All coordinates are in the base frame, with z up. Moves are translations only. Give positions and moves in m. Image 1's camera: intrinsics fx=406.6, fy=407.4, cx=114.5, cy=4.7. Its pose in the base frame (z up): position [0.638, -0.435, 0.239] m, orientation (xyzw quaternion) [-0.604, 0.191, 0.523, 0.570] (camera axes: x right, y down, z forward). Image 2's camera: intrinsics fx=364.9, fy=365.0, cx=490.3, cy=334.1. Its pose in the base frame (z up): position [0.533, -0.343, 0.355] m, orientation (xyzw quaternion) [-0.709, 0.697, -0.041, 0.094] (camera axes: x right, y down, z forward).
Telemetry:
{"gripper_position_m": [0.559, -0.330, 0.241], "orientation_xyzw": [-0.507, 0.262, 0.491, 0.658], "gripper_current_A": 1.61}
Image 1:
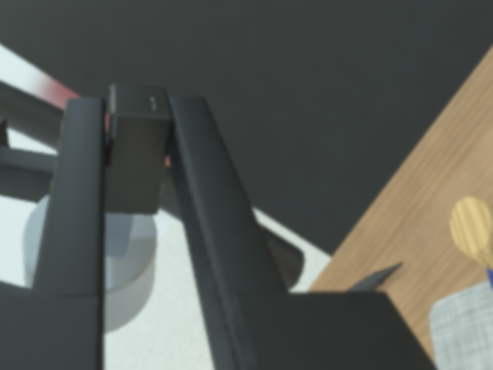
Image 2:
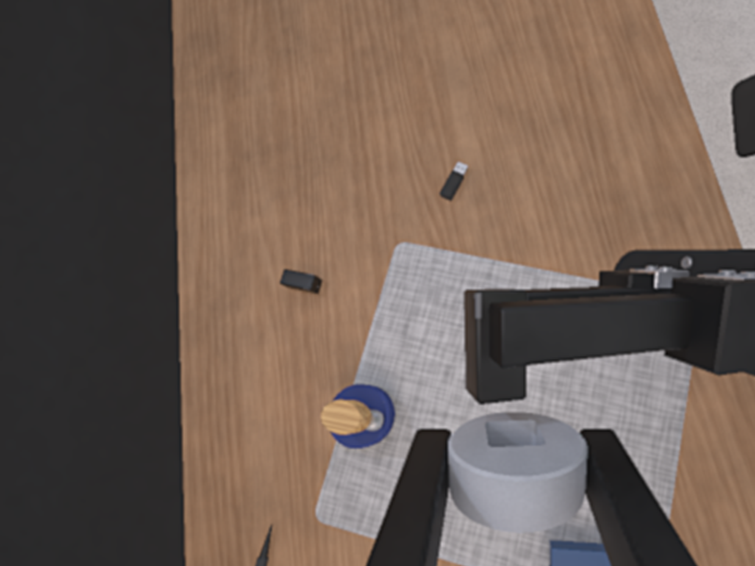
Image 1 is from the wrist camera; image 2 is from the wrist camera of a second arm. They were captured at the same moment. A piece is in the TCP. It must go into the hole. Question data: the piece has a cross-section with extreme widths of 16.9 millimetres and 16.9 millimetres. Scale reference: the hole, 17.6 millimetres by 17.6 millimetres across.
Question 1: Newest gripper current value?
1.61 A
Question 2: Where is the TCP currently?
[0.559, -0.330, 0.241]
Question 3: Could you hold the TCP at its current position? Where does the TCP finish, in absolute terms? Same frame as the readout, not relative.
[0.559, -0.330, 0.241]
